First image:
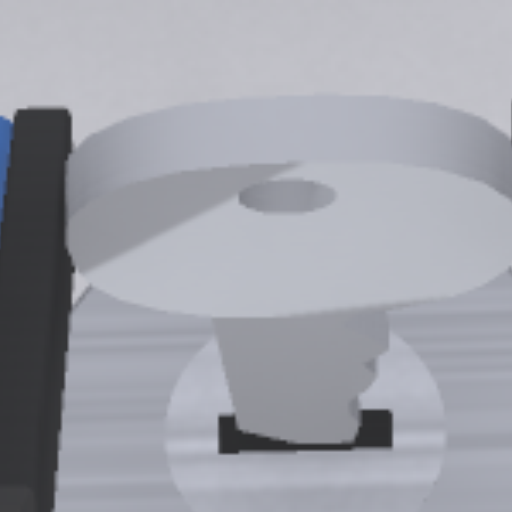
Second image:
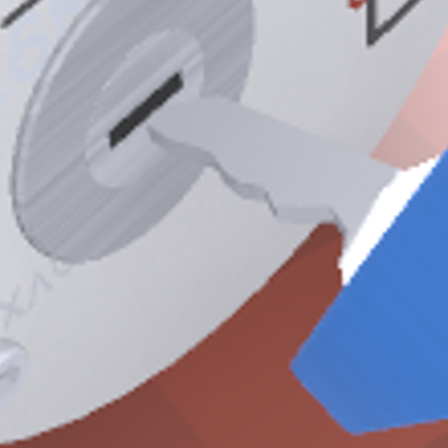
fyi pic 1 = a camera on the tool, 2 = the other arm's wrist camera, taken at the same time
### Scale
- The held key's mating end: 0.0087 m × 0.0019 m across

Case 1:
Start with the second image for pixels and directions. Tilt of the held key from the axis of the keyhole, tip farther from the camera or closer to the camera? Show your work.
Tip at (159, 123)
20 mm back along its center line: (352, 205)
If it were straight, that would be at (351, 233)
The difference has a component of 10.1 px closer to the camera
At about 5.31 px/mm, that's 10.1 / 5.31 = 1.9 mm
Its rear end leans asin(1.9 / 20) = 5° that way, so its tip points farther from the camera
Final answer: farther
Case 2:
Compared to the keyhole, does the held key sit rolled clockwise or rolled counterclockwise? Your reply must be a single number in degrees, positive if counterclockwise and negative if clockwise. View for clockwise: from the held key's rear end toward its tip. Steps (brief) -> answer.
Across its tip, its midline runs from (148, 132) to (169, 113)
Matched to the keyhole, that would run from (148, 132) to (169, 113)
So it's rolled about 0°
Final answer: 0
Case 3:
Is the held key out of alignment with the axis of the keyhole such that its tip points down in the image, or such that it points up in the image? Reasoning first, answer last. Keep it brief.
Tip at (159, 123)
20 mm back along its center line: (352, 205)
If it were straight, that would be at (351, 233)
The difference has a component of 24.6 px up in the image
At about 12.92 px/mm, that's 24.6 / 12.92 = 1.9 mm
Its rear end leans asin(1.9 / 20) = 5° that way, so its tip points down in the image
Final answer: down
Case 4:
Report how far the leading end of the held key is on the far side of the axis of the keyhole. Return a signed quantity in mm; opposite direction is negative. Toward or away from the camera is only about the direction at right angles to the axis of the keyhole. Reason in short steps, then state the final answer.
The second image: tip at (159, 123), keyhole at (145, 109)
The first image: tip at (326, 426), keyhole at (305, 431)
Let g be the gap along the axis, d the offset away from the second image's camera, and s the offset downward in the second image
s ≈ 0.5 mm
In the second image it looks 1.5 mm out along the axis: 0.86 g + 0.52 d = 1.5
In the first image it looks 0.2 mm out along the axis: 0.41 g + 0.78 d + 0.47 s = 0.2
Solving: g = 2.6 mm, d = -1.4 mm
Final answer: -1.4
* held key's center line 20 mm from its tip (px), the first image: (307, 301)
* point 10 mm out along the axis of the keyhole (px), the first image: (300, 349)
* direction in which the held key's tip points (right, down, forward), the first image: [0.07, 0.34, 0.94]
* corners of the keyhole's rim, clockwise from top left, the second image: (107, 132), (180, 68), (182, 86), (110, 150)
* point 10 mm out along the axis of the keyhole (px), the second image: (237, 161)
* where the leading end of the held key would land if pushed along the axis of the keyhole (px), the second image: (135, 109)
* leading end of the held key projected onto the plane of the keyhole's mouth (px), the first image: (327, 446)
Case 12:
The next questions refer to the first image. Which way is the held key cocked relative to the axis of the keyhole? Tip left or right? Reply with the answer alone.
right
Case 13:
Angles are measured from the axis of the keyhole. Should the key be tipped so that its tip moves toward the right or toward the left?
Its tip should move toward the left.
